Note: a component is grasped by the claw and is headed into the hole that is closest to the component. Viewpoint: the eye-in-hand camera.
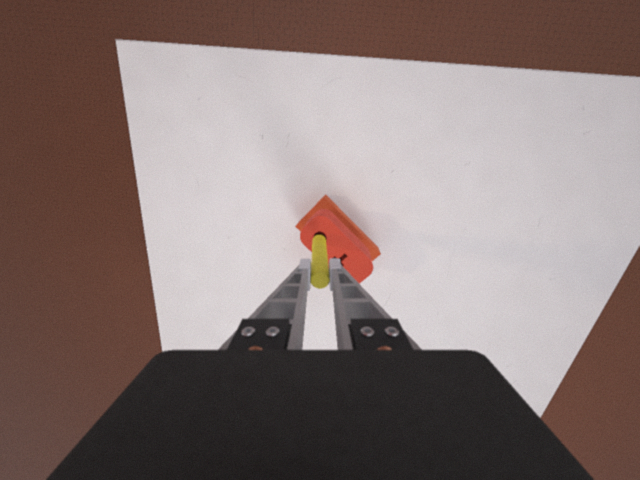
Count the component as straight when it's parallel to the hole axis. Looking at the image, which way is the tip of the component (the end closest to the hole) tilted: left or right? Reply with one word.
left
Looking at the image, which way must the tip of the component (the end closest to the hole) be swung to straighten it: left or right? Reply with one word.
right
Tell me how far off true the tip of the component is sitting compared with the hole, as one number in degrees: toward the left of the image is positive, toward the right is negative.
7°
